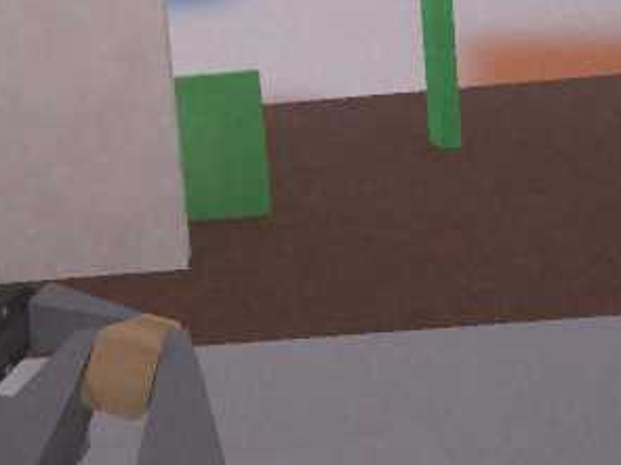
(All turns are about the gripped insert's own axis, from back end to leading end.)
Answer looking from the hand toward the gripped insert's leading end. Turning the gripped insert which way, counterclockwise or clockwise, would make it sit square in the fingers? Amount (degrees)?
Counterclockwise, 12°
